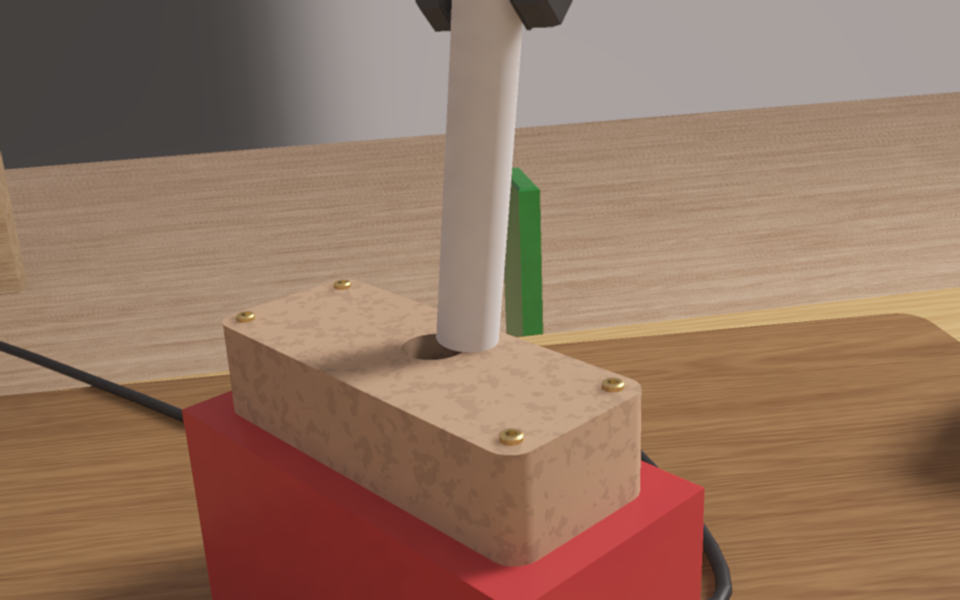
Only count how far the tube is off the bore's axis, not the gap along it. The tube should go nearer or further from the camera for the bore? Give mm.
Nearer, 1.5 mm.
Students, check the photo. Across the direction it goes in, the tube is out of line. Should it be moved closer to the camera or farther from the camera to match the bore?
Closer
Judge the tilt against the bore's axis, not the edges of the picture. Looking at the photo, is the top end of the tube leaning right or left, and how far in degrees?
Right, 6°
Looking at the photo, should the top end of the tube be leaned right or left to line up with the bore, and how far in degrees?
Left, 6°
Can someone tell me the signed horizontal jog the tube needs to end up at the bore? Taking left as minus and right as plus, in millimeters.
-7.3 mm
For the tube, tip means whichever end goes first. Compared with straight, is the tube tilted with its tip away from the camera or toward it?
It's tilted with its tip away from the camera.
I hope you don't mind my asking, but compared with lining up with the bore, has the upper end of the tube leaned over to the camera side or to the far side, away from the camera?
Camera side
